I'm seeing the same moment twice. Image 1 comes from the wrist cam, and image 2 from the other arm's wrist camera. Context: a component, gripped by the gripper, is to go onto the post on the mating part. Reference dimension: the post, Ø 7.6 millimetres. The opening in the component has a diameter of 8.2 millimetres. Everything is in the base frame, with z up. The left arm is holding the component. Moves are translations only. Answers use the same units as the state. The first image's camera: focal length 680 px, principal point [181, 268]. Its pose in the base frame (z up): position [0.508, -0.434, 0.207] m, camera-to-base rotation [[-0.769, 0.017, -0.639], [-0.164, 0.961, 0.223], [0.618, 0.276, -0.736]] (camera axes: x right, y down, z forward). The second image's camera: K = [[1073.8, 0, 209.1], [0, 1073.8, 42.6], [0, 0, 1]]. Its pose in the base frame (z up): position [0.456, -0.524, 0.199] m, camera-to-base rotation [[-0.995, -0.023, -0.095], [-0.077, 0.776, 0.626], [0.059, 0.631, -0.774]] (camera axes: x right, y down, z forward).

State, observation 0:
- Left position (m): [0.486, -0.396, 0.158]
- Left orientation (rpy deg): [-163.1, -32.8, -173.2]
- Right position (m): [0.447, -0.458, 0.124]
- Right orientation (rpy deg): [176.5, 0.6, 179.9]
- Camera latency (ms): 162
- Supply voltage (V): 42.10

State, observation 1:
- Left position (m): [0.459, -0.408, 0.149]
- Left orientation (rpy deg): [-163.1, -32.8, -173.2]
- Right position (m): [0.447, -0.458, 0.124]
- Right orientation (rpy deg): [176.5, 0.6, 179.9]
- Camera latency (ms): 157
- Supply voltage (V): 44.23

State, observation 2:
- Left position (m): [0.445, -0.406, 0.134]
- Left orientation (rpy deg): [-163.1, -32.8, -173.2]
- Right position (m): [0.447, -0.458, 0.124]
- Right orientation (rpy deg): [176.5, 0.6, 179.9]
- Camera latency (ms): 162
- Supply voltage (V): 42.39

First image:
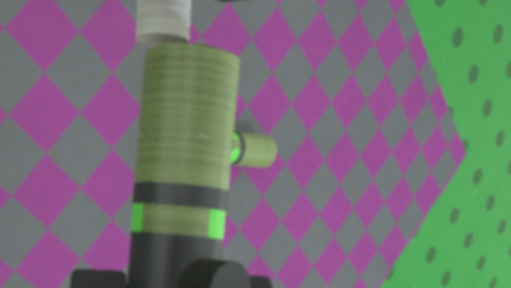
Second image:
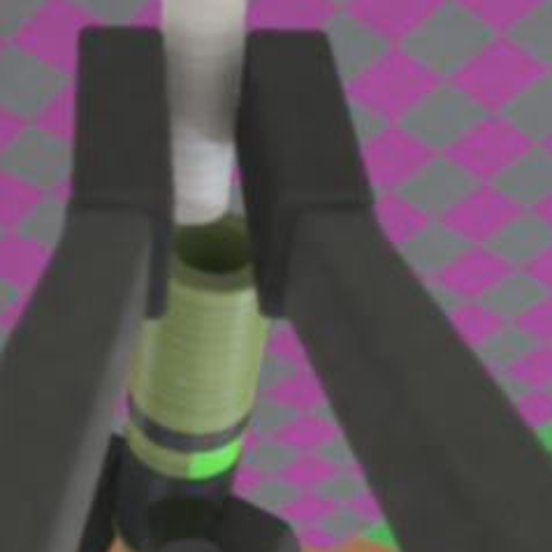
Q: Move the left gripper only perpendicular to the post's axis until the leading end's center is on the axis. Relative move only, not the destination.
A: [0.002, 0.001, -0.004]
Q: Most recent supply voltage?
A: 42.39 V
